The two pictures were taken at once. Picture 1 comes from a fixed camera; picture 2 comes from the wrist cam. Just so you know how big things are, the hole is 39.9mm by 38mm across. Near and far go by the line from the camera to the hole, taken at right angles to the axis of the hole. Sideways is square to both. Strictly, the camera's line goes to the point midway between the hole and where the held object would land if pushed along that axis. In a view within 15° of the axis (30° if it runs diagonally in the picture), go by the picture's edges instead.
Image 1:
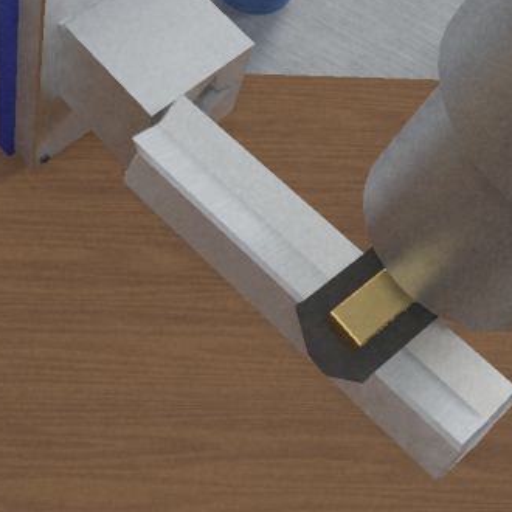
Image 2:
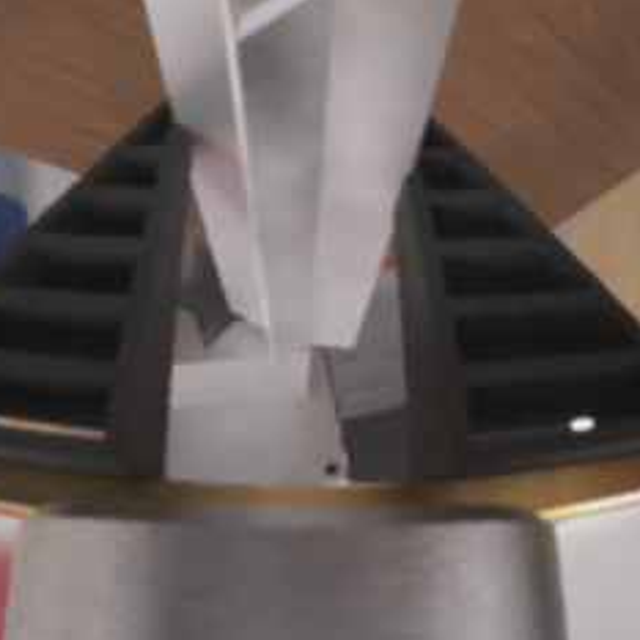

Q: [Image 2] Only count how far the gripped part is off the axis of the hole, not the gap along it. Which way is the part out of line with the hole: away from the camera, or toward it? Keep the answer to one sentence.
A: It is out of line toward the camera.

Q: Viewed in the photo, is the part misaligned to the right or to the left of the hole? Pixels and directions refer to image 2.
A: Right

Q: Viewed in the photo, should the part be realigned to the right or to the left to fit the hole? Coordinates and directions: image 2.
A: Left

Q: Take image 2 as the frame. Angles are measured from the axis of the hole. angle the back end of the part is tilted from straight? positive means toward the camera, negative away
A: +6°

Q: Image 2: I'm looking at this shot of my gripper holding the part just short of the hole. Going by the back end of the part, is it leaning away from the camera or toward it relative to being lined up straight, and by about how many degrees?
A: Toward the camera, 6°

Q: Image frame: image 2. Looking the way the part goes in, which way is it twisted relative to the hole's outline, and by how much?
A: Clockwise, 8°

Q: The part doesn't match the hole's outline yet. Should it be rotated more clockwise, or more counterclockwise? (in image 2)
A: It should be rotated more counterclockwise.
